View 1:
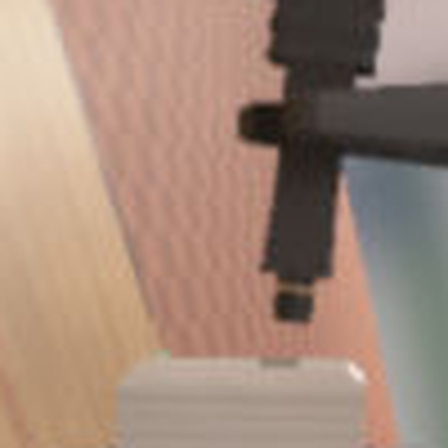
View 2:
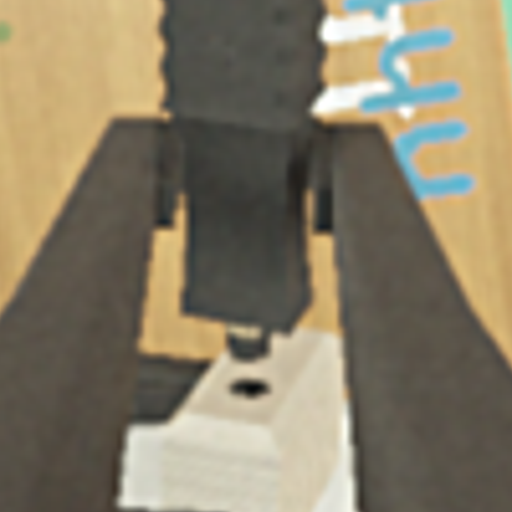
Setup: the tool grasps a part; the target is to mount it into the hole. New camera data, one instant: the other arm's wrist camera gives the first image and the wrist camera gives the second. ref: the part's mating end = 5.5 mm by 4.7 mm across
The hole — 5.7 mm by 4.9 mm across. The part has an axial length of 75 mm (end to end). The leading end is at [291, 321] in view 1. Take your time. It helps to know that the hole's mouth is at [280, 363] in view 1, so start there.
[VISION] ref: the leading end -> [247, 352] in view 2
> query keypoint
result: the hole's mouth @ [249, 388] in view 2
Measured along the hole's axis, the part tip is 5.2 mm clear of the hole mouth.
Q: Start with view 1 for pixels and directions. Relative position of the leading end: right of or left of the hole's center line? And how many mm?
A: 1.3 mm right

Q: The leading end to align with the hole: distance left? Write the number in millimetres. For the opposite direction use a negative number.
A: +1.3

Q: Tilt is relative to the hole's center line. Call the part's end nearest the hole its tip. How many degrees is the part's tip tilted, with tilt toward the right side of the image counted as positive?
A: -6°

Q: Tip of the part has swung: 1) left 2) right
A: 1

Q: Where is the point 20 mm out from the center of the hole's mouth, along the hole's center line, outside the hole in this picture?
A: [282, 201]

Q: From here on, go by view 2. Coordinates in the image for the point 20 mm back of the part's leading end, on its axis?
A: [245, 195]

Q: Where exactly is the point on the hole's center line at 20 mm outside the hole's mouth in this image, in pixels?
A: [253, 228]

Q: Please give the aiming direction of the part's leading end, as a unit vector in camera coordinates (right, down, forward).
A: [0.00, 0.92, 0.40]

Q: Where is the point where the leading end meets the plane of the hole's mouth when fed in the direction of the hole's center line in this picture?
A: [246, 393]

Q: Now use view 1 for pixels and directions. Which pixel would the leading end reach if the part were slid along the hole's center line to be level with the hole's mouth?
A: [291, 363]
